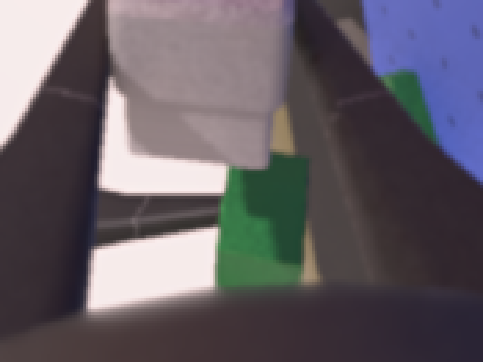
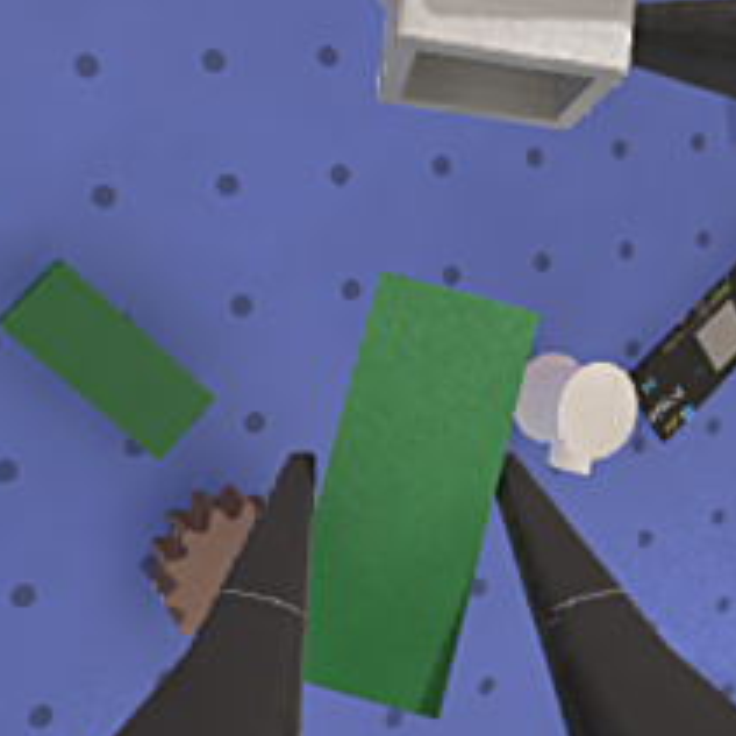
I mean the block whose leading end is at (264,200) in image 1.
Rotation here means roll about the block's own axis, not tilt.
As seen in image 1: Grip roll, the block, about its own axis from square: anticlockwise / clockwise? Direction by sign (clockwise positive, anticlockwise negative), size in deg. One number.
0
